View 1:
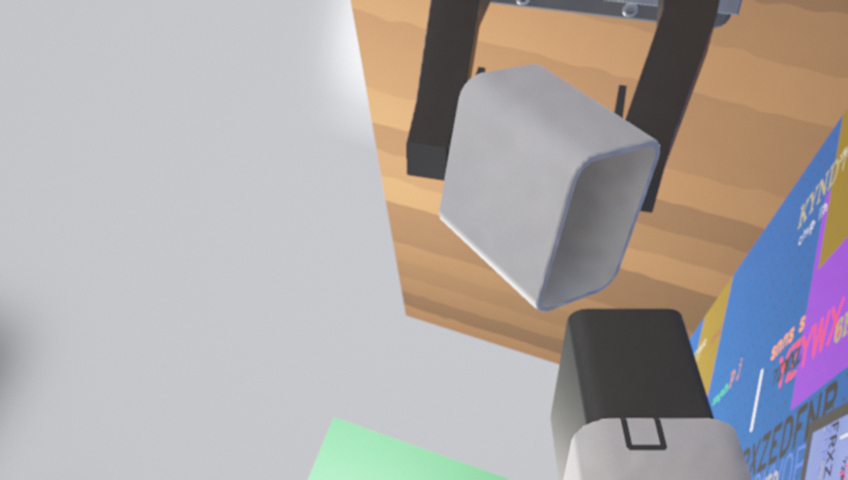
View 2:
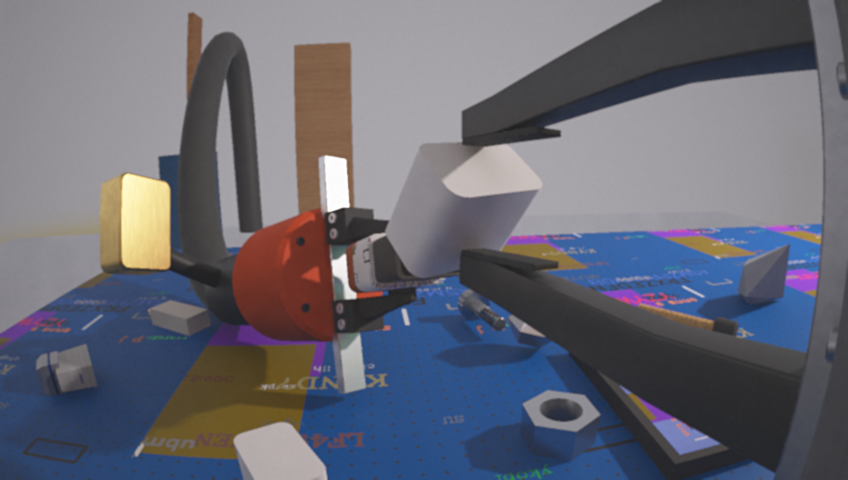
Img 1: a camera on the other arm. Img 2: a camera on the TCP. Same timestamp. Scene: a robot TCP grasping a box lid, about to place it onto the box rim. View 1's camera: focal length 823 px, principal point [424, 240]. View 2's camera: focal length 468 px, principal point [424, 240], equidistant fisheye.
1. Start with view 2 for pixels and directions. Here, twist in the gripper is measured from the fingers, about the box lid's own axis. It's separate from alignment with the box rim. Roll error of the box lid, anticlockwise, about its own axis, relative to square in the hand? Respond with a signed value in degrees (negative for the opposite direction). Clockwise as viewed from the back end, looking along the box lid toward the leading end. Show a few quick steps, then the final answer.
Across its leading end, its midline runs from [426, 219] to [460, 269]
Square in the fingers, that would run from [430, 219] to [456, 270]
So it's rolled about 9° anticlockwise
Final answer: +9

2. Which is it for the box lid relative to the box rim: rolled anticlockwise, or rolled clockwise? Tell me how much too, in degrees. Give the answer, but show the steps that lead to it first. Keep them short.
Across its leading end, its midline runs from [426, 219] to [460, 269]
Matched to the box rim, that would run from [430, 219] to [455, 270]
So it's rolled about 10° anticlockwise
Final answer: Anticlockwise, 10 deg

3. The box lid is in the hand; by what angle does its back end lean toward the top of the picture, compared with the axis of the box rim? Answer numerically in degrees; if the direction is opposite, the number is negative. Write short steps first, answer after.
Leading end at [442, 243]
30 mm back along its center line: [478, 176]
If it were straight, that would be at [494, 228]
The difference has a component of 55.5 px toward the top of the picture
At about 3.42 px/mm, that's 55.5 / 3.42 = 16.2 mm
Its back end leans asin(16.2 / 30) = 33° that way, so its leading end points toward the bottom of the picture
Final answer: +33

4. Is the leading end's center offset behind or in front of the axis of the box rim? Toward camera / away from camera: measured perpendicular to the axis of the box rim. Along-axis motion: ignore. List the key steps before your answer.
View 2: leading end at [442, 243], box rim at [433, 252]
View 1: leading end at [597, 229], box rim at [612, 371]
Let g be the gap along the axis, d the offset away from view 2's camera, and s the offset downward in view 2
s ≈ -2.1 mm
In view 2 it looks 4.0 mm out along the axis: 0.49 g + 0.87 d + 0.01 s = 4.0
In view 1 it looks 27.1 mm out along the axis: 0.79 g - 0.54 d - 0.29 s = 27.1
Solving: g = 26.5 mm, d = -10.3 mm
Final answer: In front
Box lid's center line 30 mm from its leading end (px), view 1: [502, 155]
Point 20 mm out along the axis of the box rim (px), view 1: [594, 291]
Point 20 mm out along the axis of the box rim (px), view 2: [459, 245]
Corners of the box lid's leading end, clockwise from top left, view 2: [380, 226], [466, 213], [501, 259], [414, 281]
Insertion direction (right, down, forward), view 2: [-0.45, 0.16, 0.88]
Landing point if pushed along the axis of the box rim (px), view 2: [409, 254]
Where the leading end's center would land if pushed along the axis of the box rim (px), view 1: [621, 333]

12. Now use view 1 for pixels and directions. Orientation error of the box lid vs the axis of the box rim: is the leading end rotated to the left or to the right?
Right

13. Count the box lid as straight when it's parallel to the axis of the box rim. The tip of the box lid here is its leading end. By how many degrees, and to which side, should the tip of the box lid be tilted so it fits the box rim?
32° to the left
